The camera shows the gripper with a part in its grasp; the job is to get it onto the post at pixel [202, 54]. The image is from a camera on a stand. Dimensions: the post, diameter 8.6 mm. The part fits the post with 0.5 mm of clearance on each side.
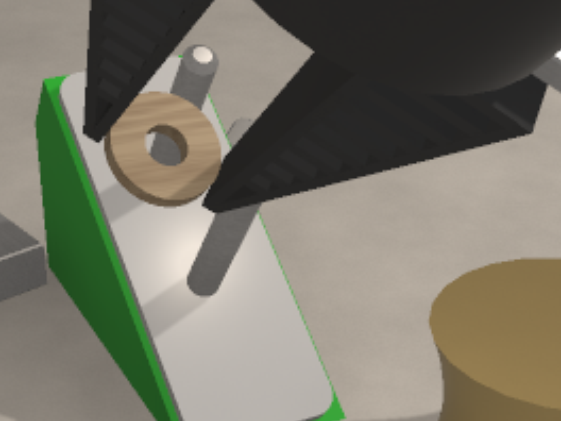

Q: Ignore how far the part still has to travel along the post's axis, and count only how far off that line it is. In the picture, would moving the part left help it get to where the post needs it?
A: No
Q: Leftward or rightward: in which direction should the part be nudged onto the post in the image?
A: Rightward
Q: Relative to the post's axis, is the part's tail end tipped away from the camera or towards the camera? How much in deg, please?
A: Towards, 2°
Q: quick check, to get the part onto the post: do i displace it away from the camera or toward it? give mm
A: away from the camera, 36.1 mm
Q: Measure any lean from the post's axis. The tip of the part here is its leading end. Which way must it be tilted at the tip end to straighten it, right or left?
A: right
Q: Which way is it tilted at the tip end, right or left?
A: left
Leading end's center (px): (159, 153)
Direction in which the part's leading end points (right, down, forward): [-0.43, 0.34, 0.84]
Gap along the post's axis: 9.7 mm
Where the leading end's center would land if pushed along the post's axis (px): (151, 176)
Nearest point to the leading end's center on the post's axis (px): (211, 29)
